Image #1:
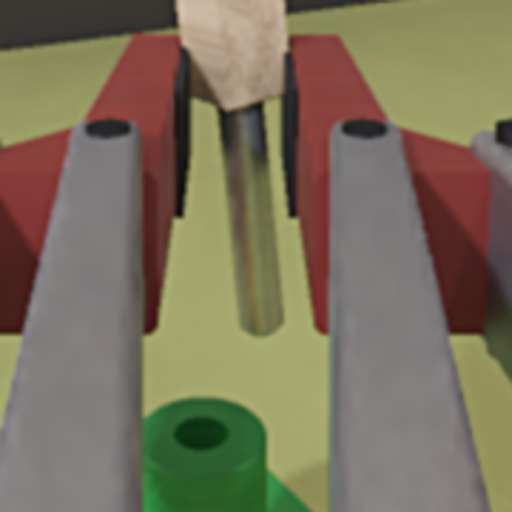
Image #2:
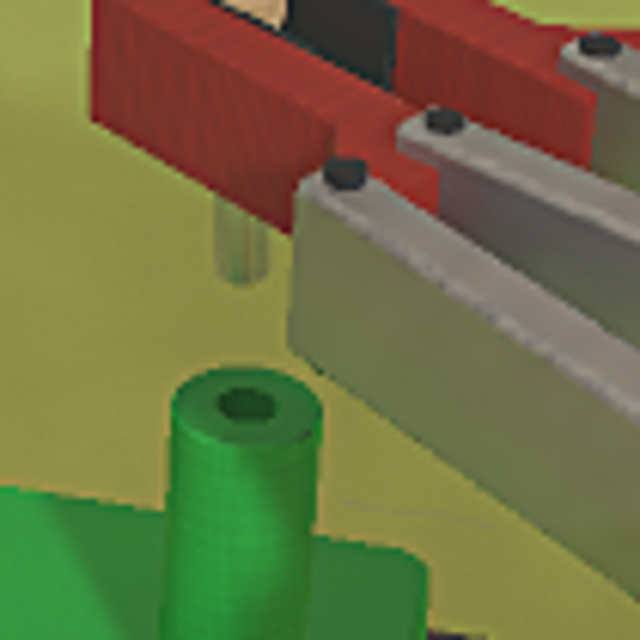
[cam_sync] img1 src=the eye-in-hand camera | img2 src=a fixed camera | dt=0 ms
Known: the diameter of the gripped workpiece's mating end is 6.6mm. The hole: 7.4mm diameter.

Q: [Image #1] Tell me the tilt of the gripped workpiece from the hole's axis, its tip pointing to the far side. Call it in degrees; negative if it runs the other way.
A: -1
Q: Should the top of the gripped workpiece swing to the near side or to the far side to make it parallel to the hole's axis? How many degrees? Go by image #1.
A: 1 degree to the near side
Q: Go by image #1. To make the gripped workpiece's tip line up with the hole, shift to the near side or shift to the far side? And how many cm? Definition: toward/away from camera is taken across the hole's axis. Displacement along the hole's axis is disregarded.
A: 1.0 cm to the near side
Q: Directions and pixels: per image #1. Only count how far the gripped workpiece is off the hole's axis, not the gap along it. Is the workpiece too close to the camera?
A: No.
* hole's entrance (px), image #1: [201, 433]
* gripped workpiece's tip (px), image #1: [262, 328]
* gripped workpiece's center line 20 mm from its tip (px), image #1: [248, 193]
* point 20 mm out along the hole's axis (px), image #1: [200, 292]
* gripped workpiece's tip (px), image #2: [243, 275]
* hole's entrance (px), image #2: [247, 405]
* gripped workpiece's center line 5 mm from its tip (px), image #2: [242, 239]
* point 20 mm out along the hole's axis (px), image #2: [257, 255]
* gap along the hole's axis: 1.0 cm
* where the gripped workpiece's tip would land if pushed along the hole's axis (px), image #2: [238, 346]
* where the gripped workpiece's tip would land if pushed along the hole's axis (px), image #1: [262, 392]
